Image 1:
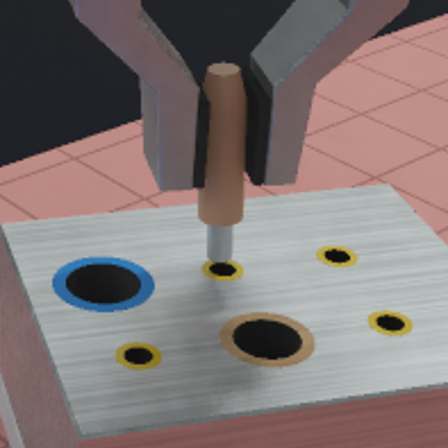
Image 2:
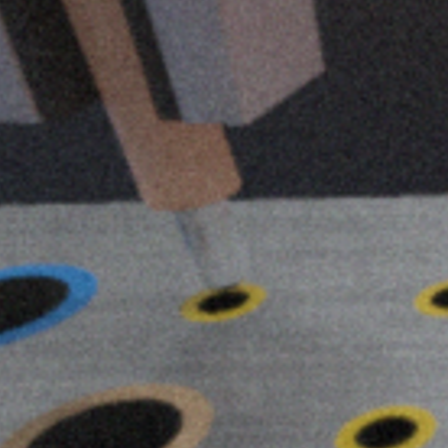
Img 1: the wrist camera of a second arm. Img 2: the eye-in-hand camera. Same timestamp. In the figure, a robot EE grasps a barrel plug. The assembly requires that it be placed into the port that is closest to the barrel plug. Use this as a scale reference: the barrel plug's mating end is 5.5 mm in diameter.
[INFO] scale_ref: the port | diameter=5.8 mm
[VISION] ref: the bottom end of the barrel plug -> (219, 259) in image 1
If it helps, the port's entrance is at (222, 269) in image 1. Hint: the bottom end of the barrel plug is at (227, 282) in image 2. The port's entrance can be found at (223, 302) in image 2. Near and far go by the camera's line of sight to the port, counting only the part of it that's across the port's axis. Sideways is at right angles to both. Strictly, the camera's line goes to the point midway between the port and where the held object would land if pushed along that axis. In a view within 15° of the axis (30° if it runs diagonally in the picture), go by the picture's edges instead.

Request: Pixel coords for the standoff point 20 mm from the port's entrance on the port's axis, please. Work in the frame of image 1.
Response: (229, 188)
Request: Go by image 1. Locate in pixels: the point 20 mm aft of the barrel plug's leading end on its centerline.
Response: (221, 177)
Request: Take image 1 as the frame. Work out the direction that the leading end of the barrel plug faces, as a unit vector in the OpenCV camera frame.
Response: [0.03, 0.87, 0.49]
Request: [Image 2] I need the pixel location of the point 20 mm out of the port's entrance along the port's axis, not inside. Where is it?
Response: (167, 133)
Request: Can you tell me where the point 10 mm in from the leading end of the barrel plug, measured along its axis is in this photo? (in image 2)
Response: (197, 202)
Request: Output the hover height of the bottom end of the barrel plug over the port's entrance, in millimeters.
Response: 1.3
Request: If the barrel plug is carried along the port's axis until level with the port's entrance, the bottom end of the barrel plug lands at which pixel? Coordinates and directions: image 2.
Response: (231, 293)
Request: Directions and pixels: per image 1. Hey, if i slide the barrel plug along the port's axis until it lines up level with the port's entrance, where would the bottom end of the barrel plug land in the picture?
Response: (219, 264)
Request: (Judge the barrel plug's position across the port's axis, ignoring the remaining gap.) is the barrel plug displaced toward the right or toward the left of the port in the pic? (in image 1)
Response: toward the left
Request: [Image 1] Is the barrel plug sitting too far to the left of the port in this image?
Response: Yes
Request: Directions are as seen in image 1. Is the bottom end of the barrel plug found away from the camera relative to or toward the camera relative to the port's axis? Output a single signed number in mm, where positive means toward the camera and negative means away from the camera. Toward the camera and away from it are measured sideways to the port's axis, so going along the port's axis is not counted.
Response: -2.0
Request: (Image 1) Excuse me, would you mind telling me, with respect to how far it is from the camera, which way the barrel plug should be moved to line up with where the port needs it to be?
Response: Nearer the camera
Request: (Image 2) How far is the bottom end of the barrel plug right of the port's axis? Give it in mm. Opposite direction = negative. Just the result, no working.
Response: 1.1
